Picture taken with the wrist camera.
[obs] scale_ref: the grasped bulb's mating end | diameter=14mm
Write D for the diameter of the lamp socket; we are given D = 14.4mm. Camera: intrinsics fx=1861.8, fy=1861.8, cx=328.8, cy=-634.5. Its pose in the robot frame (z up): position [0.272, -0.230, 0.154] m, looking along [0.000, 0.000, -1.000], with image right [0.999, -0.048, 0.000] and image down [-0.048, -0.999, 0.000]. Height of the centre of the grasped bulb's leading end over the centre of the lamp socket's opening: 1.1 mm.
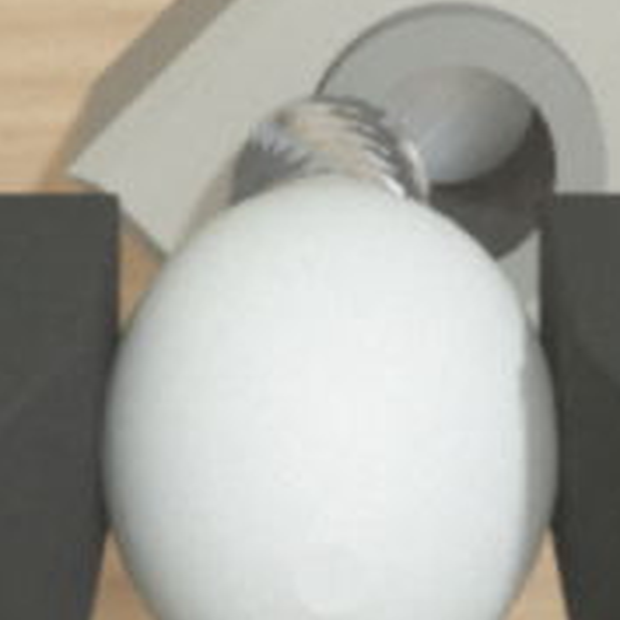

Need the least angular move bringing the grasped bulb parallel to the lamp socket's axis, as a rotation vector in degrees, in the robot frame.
[0, 0, 0]
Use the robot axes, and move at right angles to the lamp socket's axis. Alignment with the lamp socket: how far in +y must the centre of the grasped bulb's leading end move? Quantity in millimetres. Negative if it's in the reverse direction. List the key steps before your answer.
Move right ≈ 8.9 mm, along [1.00, 0.03, 0.00]
Move away from the camera ≈ -0.3 mm, along [0.03, -1.00, 0.00]
y: 8.9 × 0.03 + -0.3 × -1.0 = 0.6 mm
So: 0.6
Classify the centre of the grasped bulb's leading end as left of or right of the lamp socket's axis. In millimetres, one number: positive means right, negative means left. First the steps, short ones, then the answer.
Leading end at [328, 188], lamp socket at [454, 167]
Gap along the axis ≈ 1.1 mm
Pushed straight in, it lands at [328, 181]
Its miss has a component of 127.0 px left
Scale that way ≈ 14.3 px/mm
Offset = 127.0 / 14.3 = 8.9 mm
So: -8.9
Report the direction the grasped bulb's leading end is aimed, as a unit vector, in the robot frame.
[0.00, 0.00, -1.00]
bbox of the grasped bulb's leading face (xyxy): [232, 92, 424, 284]
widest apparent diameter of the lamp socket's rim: 206 px
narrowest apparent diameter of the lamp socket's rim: 204 px
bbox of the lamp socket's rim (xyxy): [352, 65, 556, 269]
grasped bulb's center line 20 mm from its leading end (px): [328, 339]
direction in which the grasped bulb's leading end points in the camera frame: [0.00, 0.00, 1.00]
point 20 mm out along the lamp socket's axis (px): [477, 312]
